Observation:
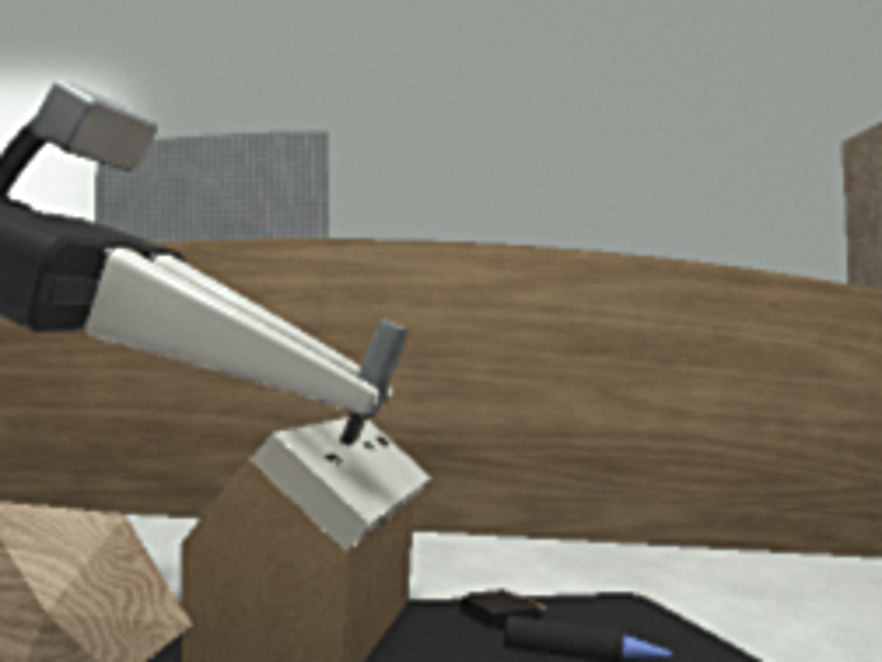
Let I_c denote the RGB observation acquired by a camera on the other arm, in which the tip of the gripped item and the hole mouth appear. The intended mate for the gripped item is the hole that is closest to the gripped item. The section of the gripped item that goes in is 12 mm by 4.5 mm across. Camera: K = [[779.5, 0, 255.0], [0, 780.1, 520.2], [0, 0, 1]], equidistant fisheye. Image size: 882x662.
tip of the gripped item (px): (348, 442)
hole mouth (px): (333, 458)
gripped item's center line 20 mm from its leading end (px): (368, 392)
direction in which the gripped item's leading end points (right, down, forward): [-0.34, 0.87, 0.36]
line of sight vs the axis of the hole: 75 degrees
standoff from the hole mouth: 8.5 mm
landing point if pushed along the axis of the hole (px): (333, 459)
